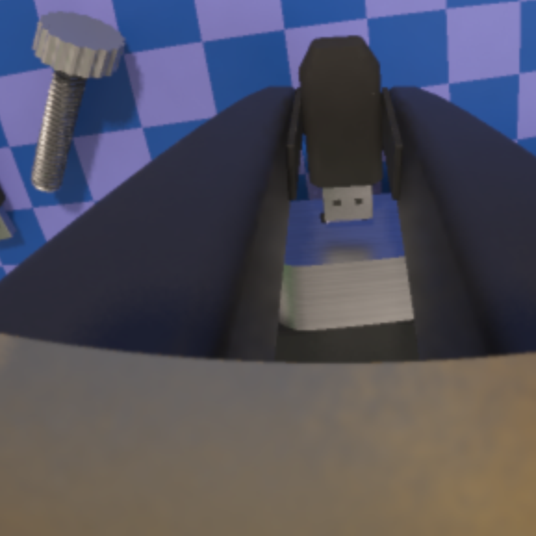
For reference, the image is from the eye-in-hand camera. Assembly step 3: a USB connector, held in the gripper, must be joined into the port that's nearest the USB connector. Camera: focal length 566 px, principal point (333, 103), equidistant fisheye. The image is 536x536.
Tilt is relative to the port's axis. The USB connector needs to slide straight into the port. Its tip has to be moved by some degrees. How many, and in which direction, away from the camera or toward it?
4 degrees, toward the camera.
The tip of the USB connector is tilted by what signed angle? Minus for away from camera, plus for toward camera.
-4°
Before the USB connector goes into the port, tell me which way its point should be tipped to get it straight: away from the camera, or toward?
Toward
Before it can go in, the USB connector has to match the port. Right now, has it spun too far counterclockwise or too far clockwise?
clockwise
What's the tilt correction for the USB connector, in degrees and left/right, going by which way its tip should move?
2° left
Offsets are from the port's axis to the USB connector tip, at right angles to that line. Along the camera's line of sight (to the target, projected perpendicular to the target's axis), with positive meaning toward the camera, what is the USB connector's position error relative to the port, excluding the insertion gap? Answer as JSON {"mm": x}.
{"mm": 7.2}
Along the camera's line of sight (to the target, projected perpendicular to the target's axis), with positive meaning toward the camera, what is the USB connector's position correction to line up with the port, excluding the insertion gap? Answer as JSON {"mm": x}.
{"mm": -7.2}
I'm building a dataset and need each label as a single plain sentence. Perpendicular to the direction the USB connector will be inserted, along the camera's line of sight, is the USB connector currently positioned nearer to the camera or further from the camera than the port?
It is positioned nearer to the camera.
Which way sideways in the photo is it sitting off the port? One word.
right
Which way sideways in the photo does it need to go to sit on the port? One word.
left
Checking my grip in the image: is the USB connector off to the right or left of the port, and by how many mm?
Right, 1.3 mm
